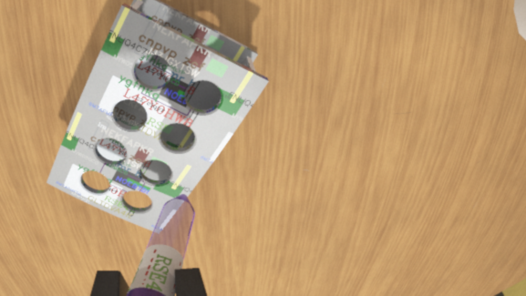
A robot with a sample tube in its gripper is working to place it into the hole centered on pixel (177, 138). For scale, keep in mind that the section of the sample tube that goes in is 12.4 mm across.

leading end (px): (183, 197)
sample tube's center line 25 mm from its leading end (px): (171, 234)
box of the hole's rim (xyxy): [160, 124, 195, 152]
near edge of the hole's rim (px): (179, 124)
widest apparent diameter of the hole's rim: 35 px
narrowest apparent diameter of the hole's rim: 28 px
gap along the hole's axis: 31.1 mm
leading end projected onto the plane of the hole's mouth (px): (187, 152)
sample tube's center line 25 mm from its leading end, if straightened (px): (179, 243)
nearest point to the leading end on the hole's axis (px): (171, 181)
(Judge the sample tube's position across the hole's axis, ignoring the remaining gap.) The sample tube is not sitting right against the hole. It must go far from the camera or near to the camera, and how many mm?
Near to the camera, by 7.6 mm.
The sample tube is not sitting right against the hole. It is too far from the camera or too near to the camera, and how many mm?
Too far from the camera, by 7.6 mm.
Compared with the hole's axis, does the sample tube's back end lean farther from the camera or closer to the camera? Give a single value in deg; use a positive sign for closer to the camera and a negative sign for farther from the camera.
10
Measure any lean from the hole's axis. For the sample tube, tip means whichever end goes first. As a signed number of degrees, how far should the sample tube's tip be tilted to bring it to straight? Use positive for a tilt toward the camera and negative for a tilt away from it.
+10°
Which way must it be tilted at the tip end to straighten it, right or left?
left
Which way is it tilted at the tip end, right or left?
right
